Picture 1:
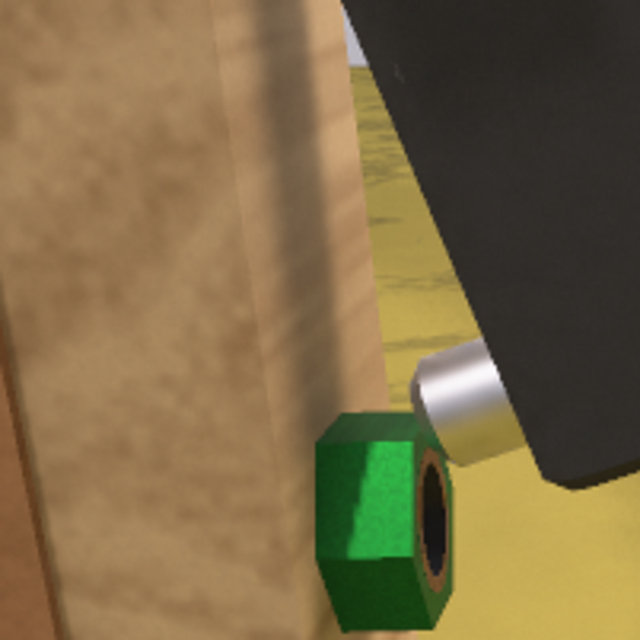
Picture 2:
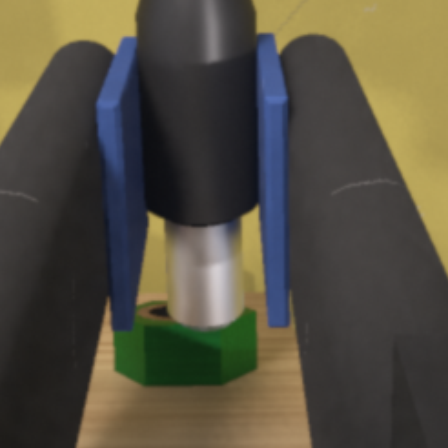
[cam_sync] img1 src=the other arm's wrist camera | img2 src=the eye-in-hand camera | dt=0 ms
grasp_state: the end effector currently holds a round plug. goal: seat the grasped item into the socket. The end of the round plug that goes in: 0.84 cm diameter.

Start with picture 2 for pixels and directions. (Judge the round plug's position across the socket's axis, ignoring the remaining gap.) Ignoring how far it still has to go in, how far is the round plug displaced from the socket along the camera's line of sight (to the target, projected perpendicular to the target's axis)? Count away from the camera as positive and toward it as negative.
-8.8 mm

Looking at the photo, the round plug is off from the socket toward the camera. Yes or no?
Yes

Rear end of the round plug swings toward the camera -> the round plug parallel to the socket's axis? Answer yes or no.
no

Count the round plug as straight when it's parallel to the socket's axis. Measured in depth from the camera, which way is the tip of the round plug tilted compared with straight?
Away from the camera

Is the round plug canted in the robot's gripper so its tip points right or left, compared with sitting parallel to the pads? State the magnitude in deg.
0°

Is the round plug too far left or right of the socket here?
right

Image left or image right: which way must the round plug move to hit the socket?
Image left

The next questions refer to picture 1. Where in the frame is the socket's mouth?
(433, 519)

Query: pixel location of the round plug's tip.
(427, 418)

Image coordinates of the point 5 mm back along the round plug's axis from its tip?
(490, 396)

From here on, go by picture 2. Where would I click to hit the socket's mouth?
(184, 311)

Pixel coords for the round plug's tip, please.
(206, 317)

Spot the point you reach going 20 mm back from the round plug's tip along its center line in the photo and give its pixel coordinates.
(200, 147)

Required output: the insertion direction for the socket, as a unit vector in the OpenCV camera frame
[0.01, 1.00, -0.03]

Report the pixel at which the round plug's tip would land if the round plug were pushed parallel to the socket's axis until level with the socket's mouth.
(206, 326)

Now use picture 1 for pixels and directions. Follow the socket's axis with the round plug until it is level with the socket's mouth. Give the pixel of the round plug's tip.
(413, 418)

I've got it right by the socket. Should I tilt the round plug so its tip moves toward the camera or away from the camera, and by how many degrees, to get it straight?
Tip toward the camera, 4°

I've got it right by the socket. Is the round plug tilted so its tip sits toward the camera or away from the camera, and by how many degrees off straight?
Tip away from the camera, 4°
